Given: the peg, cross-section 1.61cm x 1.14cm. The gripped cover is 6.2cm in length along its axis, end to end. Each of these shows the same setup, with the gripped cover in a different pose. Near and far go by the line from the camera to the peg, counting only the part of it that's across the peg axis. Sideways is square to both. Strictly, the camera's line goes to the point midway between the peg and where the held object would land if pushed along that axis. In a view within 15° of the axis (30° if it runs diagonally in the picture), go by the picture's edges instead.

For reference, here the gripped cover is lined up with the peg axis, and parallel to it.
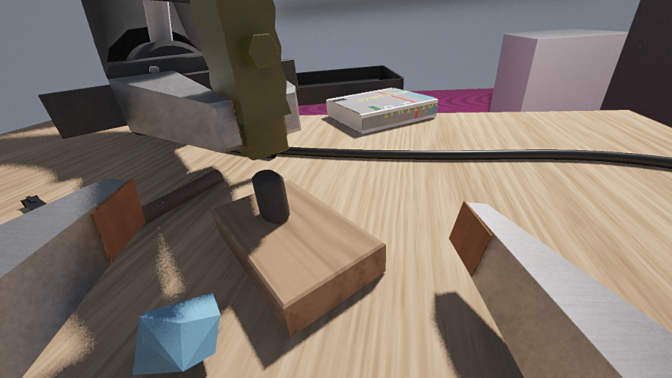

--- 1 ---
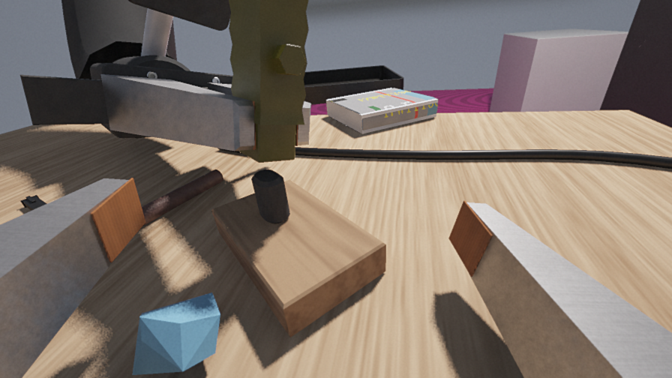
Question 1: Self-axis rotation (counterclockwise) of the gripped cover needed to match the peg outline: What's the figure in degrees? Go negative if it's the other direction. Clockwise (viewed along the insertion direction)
0
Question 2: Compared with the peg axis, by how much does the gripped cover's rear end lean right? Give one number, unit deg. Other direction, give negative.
12

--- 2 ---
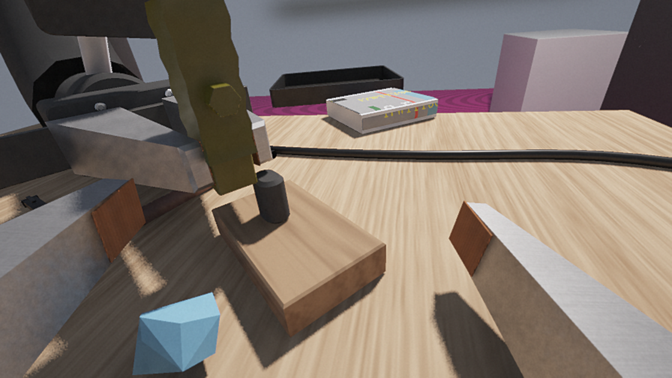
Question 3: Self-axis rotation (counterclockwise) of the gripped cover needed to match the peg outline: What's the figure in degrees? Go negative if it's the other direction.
0
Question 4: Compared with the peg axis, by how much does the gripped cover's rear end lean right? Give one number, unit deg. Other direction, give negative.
1
